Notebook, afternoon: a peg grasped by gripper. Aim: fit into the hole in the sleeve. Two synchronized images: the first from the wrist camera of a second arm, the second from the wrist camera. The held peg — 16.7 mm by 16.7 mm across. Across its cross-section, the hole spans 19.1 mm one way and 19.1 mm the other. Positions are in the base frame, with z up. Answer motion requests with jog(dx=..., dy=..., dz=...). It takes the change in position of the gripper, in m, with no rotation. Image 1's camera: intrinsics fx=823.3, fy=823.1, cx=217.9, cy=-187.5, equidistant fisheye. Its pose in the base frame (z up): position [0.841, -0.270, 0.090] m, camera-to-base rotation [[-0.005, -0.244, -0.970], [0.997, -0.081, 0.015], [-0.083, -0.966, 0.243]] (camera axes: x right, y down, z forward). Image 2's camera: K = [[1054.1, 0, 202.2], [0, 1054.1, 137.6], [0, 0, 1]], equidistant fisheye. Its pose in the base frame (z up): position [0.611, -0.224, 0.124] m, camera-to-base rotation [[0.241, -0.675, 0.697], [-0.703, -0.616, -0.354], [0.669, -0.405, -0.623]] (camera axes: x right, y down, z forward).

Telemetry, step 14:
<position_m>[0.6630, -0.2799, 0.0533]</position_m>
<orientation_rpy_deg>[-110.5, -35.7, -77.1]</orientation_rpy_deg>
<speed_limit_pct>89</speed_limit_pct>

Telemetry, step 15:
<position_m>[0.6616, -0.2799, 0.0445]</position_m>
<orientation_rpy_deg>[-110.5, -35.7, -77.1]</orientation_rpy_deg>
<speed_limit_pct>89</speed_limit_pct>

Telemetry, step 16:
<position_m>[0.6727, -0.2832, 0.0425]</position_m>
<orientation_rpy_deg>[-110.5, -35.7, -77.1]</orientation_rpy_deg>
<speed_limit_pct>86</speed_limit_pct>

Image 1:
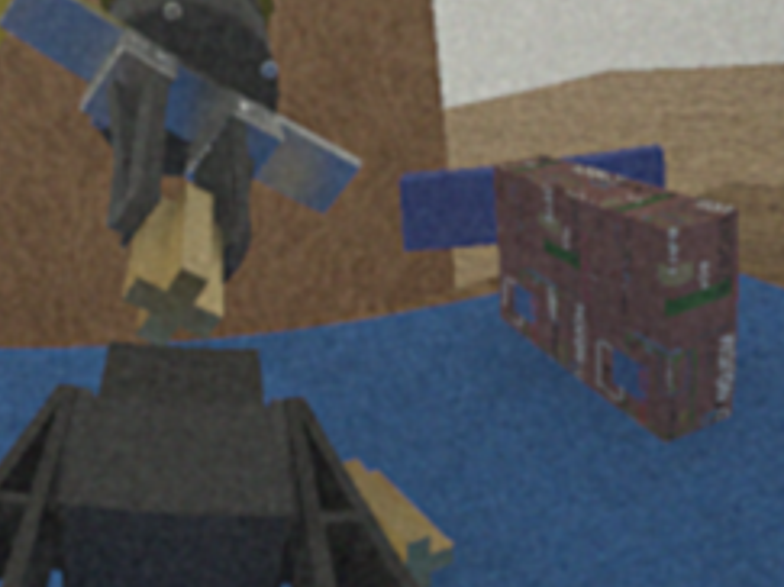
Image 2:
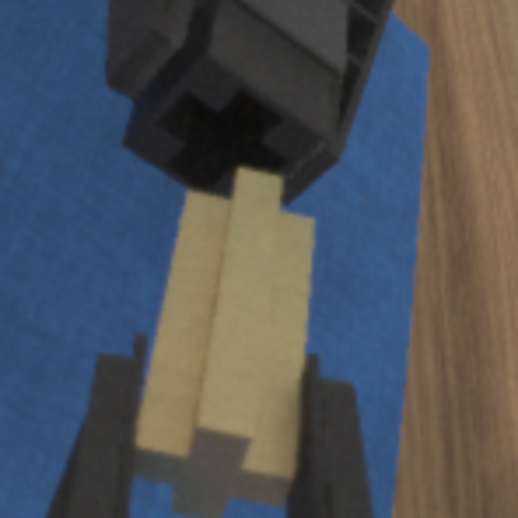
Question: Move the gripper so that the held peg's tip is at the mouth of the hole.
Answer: jog(dx=0.0191, dy=0.0016, dz=-0.0094)
